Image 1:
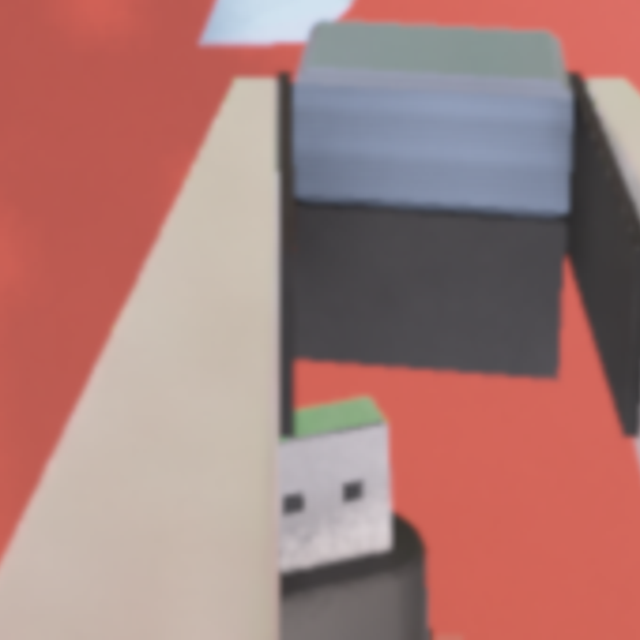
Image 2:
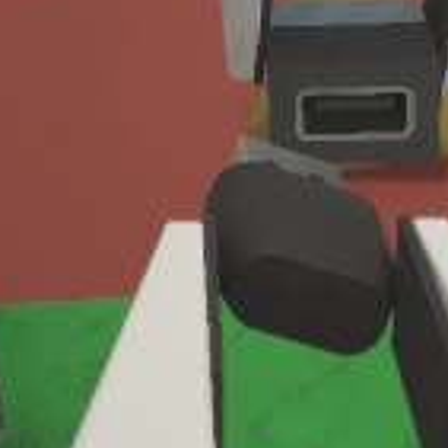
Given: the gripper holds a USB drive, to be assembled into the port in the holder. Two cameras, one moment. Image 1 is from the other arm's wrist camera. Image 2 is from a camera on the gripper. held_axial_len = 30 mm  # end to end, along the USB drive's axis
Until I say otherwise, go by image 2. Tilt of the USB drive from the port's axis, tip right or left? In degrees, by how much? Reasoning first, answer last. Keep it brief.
Tip at [283, 166]
20 mm back along its center line: [299, 254]
If it were straight, that would be at [289, 258]
The difference has a component of 11.0 px right
At about 9.99 px/mm, that's 11.0 / 9.99 = 1.1 mm
Its back end leans asin(1.1 / 20) = 3° that way, so its tip points left
Answer: left, 3°
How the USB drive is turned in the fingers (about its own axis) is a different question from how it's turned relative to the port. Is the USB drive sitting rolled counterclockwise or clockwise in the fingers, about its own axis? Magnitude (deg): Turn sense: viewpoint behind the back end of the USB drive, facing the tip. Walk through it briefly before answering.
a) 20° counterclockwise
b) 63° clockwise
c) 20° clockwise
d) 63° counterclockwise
Across its tip, its midline runs from [234, 150] to [331, 181]
Square in the fingers, that would run from [231, 167] to [334, 165]
So it's rolled about 20° clockwise
Answer: c
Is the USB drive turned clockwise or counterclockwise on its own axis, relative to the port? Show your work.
Across its tip, its midline runs from [234, 150] to [331, 181]
Matched to the port, that would run from [231, 168] to [334, 163]
So it's rolled about 22° clockwise
Answer: clockwise
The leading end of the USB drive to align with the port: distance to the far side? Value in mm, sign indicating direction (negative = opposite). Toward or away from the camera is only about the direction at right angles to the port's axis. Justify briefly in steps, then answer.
Image 2: tip at [283, 166], port at [354, 113]
Image 1: tip at [313, 420], port at [424, 325]
Let g be the gap along the axis, d the offset away from image 2's camera, and s the offset to the right in image 2
s ≈ -9.3 mm
In image 2 it looks 4.3 mm out along the axis: 0.43 g + 0.9 d + 0.06 s = 4.3
In image 1 it looks 8.2 mm out along the axis: 0.87 g - 0.49 d + 0.05 s = 8.2
Solving: g = 10.2 mm, d = 0.5 mm
Answer: -0.5
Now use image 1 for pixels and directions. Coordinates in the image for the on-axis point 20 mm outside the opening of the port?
[417, 544]
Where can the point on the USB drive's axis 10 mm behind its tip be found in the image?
[316, 528]
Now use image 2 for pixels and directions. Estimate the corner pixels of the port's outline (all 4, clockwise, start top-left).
[302, 95], [407, 92], [406, 132], [303, 134]
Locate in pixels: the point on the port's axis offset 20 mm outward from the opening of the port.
[370, 192]
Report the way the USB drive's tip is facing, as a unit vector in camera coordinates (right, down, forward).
[-0.03, -0.30, 0.95]
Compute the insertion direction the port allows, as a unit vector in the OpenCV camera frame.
[0.02, -0.33, 0.95]
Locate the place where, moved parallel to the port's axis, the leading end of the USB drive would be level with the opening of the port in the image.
[280, 127]
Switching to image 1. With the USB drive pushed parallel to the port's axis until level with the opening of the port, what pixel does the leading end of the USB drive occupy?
[315, 307]
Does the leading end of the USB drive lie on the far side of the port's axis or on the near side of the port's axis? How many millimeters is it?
far side, 1.9 mm
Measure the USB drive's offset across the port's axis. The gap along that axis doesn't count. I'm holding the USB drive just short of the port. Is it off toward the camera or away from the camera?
It's off away from the camera.
